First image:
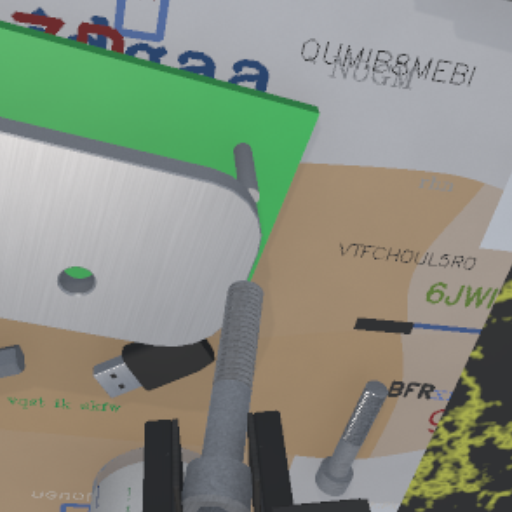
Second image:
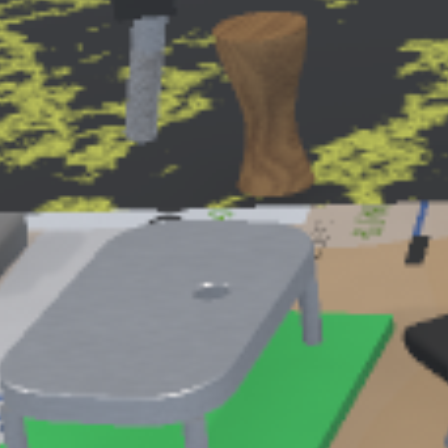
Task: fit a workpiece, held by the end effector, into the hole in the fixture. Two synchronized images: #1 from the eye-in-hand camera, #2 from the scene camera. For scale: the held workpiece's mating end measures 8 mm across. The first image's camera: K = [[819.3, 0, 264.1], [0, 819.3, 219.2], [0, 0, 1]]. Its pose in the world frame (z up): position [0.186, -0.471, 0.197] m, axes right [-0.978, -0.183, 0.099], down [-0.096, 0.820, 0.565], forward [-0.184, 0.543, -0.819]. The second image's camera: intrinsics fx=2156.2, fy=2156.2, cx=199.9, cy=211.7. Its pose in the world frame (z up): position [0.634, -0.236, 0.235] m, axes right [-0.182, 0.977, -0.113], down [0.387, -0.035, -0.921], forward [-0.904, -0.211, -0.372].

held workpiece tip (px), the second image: (140, 134)
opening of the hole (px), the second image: (212, 290)
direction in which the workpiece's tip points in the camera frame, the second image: [-0.09, 0.84, 0.54]
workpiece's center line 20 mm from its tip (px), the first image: (234, 368)
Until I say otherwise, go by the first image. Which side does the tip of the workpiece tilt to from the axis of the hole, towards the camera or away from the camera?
towards
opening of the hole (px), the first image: (76, 281)
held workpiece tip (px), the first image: (245, 291)
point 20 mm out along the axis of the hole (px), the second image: (202, 210)
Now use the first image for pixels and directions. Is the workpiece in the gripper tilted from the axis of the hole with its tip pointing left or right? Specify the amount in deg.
10 degrees right
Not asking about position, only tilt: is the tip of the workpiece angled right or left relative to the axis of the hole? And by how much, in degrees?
10 degrees right
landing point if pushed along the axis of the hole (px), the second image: (153, 230)
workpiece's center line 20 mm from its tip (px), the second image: (146, 63)
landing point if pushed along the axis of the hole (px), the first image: (237, 224)
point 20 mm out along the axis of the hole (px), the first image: (69, 336)
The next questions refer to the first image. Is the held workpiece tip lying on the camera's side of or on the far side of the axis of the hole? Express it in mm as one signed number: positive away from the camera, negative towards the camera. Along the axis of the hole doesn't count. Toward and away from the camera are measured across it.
-17.9
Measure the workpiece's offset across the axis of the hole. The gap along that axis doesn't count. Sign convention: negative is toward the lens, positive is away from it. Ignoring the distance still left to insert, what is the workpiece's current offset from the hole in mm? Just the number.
-17.9
